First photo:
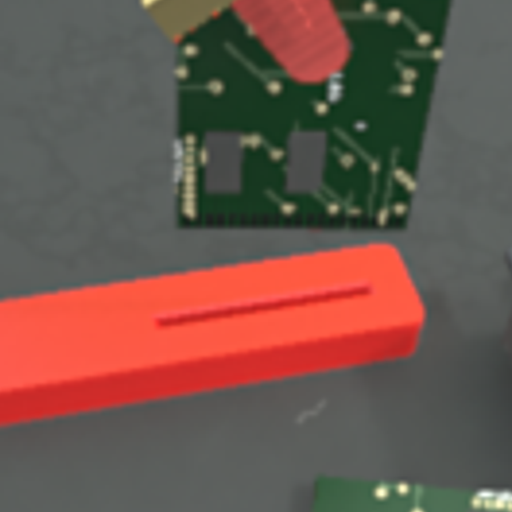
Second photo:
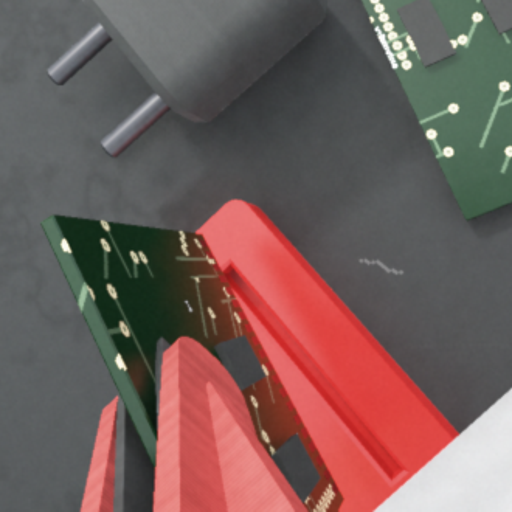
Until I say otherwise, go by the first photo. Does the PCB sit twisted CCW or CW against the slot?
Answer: It sits twisted 12° CW.

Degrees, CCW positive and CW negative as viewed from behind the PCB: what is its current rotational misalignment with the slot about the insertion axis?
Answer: -12°

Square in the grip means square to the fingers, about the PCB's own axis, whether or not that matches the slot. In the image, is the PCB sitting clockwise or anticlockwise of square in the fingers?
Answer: clockwise

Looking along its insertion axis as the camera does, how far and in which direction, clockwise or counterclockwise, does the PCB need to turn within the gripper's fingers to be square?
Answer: It needs to turn 12° counterclockwise in the fingers.

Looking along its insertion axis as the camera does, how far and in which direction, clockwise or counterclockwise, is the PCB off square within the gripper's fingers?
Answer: It's 12° clockwise off square in the fingers.

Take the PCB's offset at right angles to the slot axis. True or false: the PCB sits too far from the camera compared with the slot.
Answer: True

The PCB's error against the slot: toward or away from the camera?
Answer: Away

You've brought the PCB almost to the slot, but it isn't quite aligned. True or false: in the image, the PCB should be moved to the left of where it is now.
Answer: True

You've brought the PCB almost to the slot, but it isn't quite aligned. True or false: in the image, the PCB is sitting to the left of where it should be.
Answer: False

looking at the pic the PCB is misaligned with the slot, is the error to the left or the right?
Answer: to the right
